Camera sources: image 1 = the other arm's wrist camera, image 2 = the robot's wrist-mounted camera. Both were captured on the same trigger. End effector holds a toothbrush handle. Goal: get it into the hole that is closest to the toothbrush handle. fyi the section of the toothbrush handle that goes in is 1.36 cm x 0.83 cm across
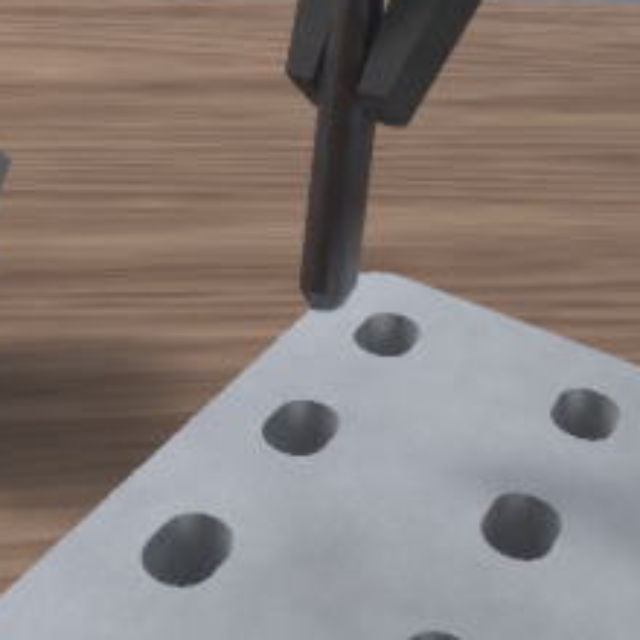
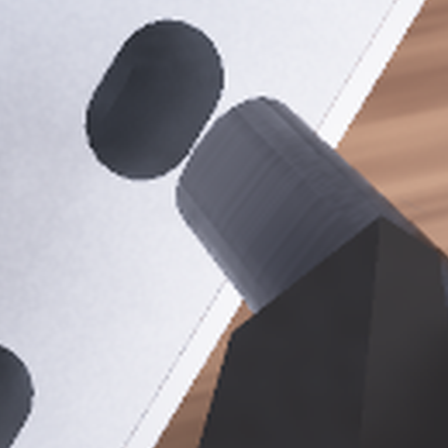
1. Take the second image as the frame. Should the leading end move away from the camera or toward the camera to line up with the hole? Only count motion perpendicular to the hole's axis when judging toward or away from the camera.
Away

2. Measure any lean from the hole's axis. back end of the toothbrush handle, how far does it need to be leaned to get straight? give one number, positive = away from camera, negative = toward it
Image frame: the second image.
-5°

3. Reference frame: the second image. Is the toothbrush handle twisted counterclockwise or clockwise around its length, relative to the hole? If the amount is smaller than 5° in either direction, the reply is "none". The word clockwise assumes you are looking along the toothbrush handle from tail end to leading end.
none

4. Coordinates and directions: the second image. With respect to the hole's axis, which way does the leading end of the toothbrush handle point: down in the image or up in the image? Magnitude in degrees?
Up, 13°

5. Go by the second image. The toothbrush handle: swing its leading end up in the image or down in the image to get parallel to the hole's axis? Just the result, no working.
Down

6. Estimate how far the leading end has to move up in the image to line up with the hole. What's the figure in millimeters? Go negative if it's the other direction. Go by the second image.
2.3
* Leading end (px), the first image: [326, 305]
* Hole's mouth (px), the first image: [301, 426]
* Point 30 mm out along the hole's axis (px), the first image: [322, 290]
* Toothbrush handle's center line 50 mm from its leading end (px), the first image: [356, 29]
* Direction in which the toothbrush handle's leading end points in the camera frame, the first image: [-0.10, 0.98, 0.19]
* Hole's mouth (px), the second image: [155, 100]
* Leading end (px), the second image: [224, 150]
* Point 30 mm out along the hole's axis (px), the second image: [256, 133]
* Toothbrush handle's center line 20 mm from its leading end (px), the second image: [305, 241]
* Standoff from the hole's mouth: 25.8 mm
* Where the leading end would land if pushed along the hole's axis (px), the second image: [142, 119]
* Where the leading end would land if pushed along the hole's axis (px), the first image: [308, 420]
